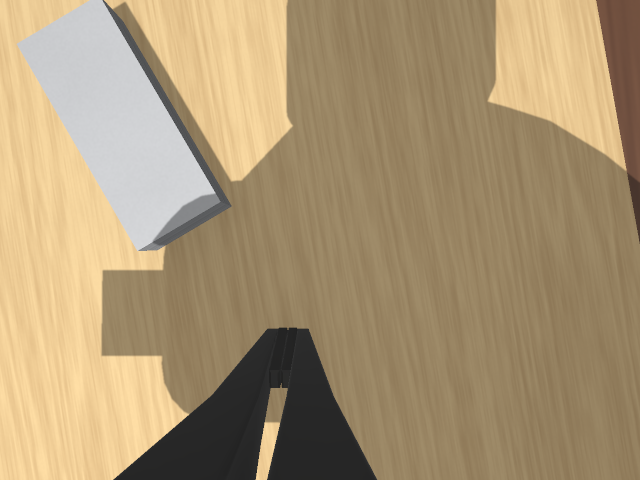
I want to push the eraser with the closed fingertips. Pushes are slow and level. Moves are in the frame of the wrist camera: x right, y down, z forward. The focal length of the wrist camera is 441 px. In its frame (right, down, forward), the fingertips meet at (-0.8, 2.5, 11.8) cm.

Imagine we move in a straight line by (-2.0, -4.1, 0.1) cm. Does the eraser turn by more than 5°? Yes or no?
Yes

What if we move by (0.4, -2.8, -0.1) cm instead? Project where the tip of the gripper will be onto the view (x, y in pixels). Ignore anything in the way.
(303, 229)
